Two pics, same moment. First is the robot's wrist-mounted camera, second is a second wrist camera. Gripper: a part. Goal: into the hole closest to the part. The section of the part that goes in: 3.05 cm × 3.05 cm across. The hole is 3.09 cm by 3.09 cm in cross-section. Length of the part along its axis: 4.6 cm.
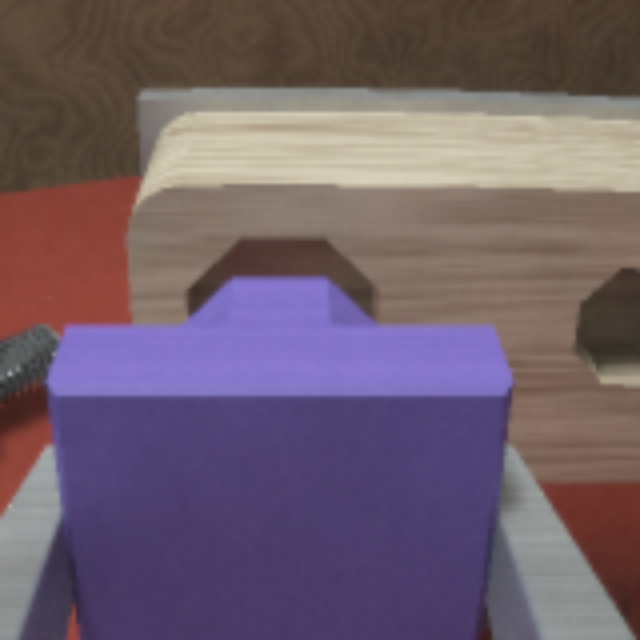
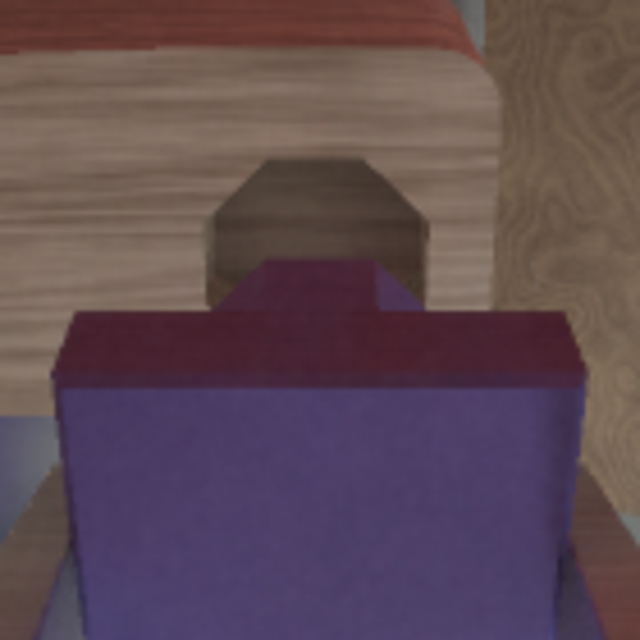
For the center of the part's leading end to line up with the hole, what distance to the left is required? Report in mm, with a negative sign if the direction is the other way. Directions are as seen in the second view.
0.5

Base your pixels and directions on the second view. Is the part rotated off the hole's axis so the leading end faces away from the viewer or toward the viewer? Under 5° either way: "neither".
neither

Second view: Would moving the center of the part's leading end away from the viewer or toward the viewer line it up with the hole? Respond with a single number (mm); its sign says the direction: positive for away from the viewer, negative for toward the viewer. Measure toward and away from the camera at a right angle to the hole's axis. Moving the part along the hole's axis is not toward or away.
-4.0

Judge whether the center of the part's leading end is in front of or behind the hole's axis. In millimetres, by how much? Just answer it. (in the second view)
behind, 4.0 mm
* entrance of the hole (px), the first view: (283, 326)
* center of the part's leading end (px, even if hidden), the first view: (279, 372)
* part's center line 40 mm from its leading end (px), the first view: (279, 543)
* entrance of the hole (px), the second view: (316, 264)
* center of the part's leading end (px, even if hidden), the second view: (319, 368)
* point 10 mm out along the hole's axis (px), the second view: (315, 294)
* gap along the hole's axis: 23.3 mm
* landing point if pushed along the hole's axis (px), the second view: (319, 290)
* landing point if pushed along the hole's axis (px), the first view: (279, 303)
